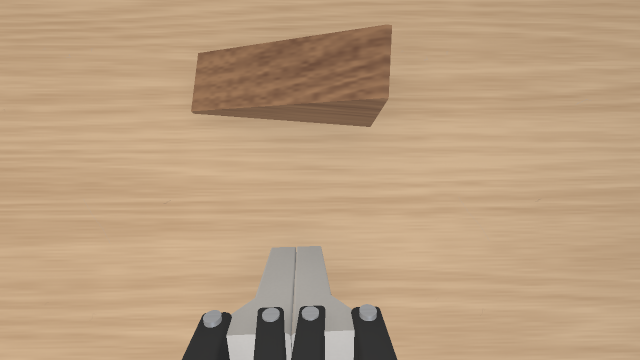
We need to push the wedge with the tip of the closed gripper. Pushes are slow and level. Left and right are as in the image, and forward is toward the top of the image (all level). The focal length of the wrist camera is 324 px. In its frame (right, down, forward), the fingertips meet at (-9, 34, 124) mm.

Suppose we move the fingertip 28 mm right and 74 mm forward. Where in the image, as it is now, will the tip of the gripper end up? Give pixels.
(366, 84)

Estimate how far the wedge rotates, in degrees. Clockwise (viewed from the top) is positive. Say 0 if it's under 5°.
-33
